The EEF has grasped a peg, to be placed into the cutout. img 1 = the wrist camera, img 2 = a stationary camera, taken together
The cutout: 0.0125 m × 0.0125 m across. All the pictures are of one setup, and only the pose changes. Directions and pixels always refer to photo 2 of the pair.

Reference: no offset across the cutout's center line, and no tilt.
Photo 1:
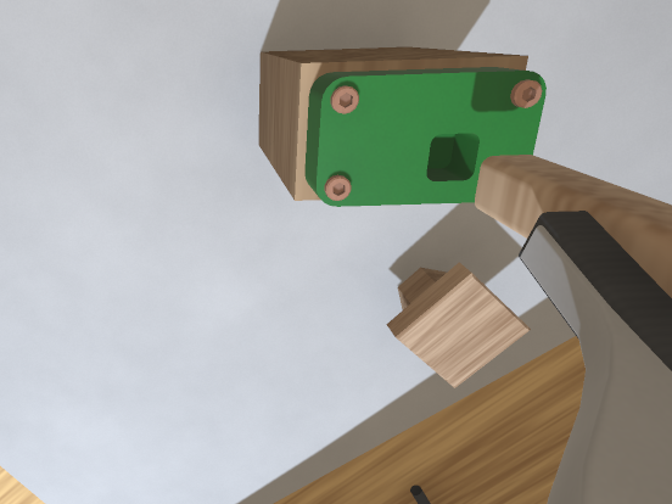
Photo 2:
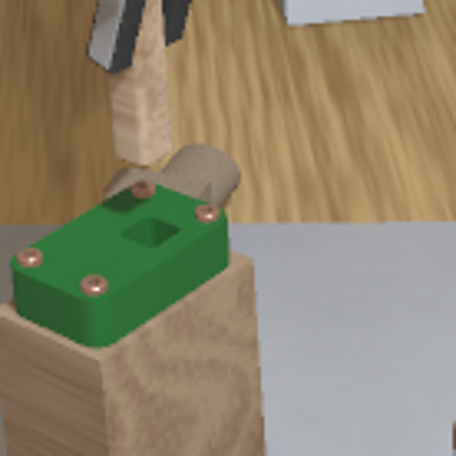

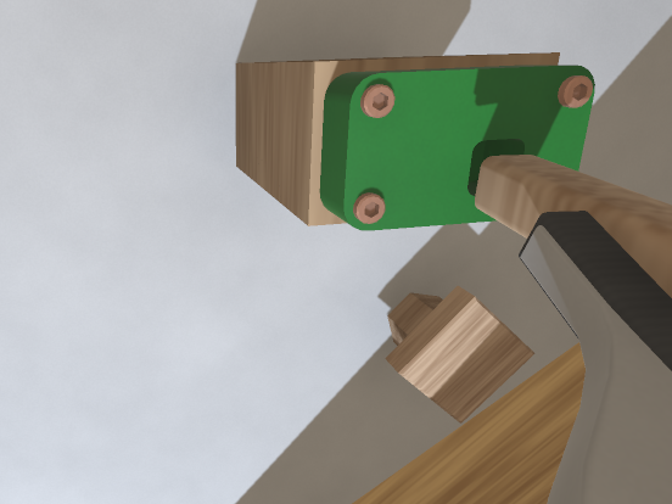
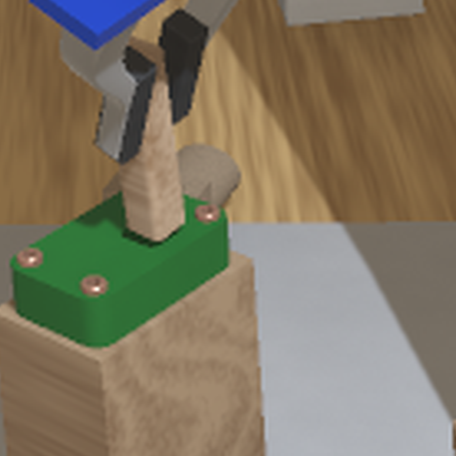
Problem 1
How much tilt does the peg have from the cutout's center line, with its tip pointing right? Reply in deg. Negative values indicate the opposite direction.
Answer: 3

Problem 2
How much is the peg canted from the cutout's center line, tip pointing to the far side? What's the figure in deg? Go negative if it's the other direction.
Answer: 8

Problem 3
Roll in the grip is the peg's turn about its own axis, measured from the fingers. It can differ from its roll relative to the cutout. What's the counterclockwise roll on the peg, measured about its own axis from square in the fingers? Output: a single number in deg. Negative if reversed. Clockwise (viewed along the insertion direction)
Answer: 0

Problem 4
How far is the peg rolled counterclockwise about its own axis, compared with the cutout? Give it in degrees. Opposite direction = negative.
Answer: 0
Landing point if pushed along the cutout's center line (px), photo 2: (157, 234)
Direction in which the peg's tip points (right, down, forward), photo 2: [0.14, 0.90, 0.41]

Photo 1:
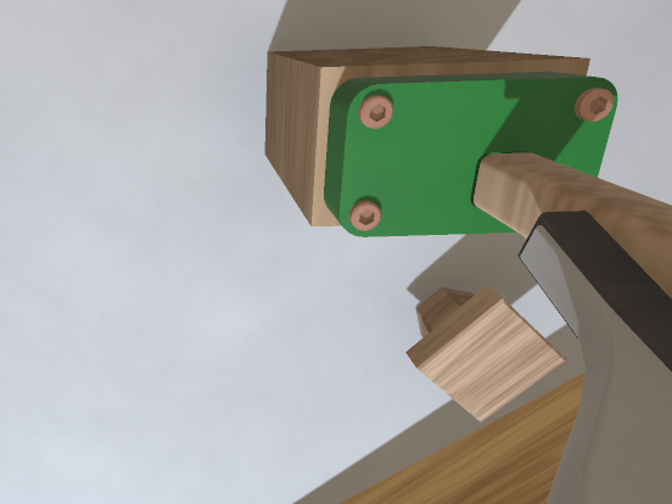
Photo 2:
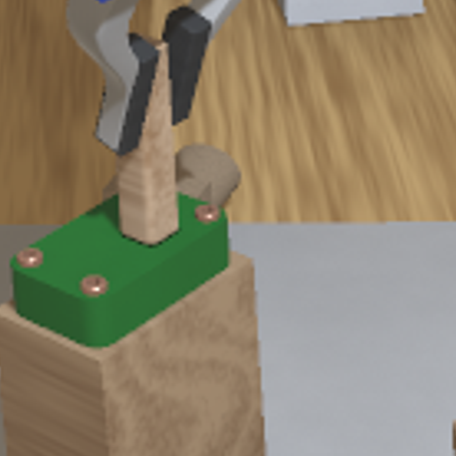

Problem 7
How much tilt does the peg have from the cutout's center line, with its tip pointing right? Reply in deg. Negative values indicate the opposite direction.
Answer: -1

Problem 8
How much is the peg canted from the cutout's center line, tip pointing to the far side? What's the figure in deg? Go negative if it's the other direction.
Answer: 0

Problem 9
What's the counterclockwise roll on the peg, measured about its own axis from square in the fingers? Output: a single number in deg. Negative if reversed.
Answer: 0

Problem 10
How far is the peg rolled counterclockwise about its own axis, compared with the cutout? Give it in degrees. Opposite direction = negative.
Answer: 0
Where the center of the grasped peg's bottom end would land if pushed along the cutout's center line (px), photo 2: (149, 231)
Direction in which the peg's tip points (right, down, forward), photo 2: [0.08, 0.95, 0.29]

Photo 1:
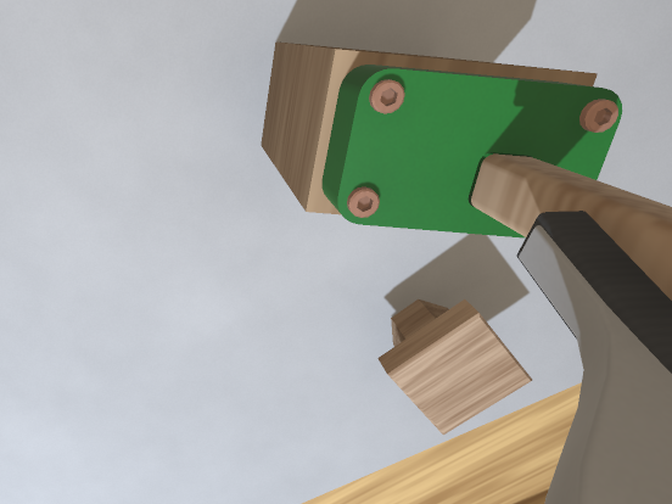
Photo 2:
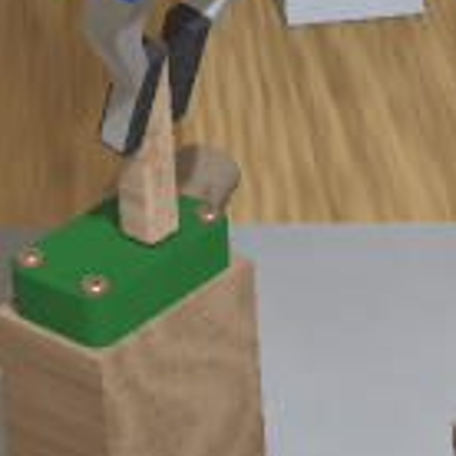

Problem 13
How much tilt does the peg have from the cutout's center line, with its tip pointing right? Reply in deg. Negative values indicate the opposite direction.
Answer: 0

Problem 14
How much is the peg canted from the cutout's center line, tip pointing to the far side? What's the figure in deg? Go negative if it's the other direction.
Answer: -1

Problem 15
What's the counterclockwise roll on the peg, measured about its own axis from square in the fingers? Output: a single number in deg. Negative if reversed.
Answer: -7

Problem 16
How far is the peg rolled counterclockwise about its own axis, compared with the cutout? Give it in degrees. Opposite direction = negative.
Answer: 0
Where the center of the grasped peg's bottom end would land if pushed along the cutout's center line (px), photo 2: (150, 232)
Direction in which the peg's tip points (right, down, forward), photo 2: [0.09, 0.96, 0.28]
